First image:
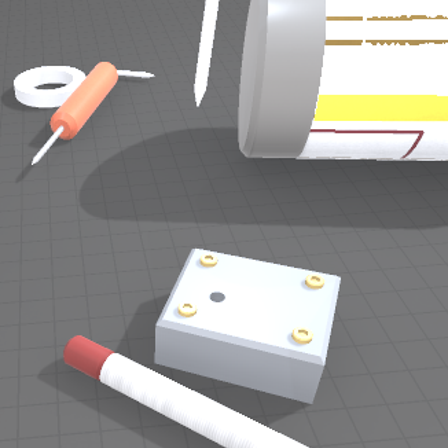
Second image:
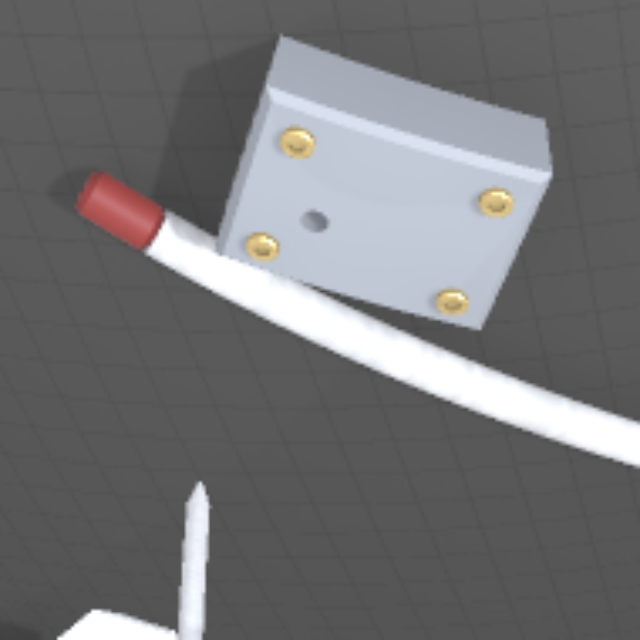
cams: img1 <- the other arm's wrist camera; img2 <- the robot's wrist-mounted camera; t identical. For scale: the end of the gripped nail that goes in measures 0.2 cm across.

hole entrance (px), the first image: [217, 297]
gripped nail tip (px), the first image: [197, 106]
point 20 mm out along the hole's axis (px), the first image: [226, 223]
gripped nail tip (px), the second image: [200, 482]
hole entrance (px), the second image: [314, 221]
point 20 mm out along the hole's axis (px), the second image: [299, 327]
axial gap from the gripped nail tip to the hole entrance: 45 mm
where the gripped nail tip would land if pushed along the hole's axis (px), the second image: [255, 216]
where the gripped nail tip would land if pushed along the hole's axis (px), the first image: [184, 296]
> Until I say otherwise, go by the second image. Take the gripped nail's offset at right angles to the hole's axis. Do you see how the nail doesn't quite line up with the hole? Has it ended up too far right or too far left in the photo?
It's ended up too far left.
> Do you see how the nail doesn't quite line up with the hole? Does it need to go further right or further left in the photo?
It needs to go further right.
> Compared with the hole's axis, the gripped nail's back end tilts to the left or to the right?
right
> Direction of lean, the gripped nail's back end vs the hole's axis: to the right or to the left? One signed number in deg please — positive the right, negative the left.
4
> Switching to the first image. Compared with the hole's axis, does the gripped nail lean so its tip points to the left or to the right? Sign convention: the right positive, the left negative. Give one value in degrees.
-4
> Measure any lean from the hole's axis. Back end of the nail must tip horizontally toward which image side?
Left
